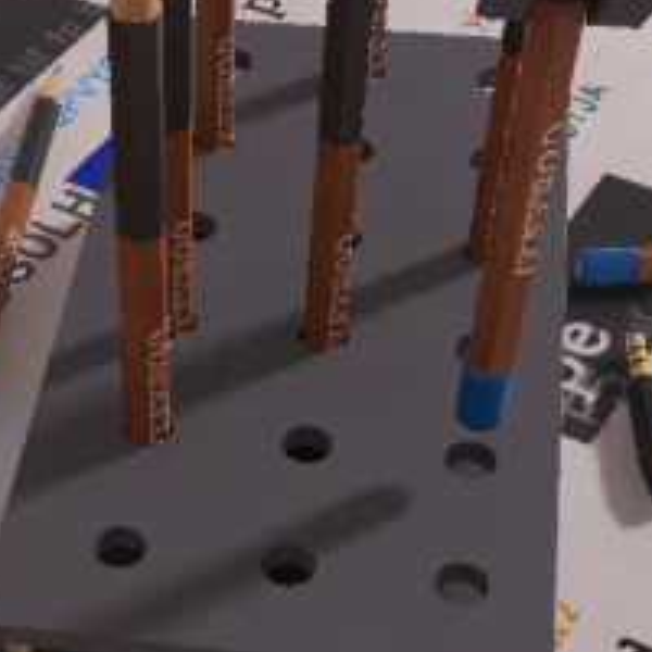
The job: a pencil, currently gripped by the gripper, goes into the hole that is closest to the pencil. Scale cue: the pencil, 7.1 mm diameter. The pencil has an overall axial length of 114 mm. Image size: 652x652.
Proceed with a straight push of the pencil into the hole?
Yes. It's lined up and straight, so guide it straight in.
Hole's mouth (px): [470, 460]
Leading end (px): [478, 419]
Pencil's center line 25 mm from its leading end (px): [505, 280]
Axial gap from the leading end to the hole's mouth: 8.3 mm
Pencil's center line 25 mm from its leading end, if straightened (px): [505, 280]
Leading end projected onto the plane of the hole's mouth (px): [470, 460]
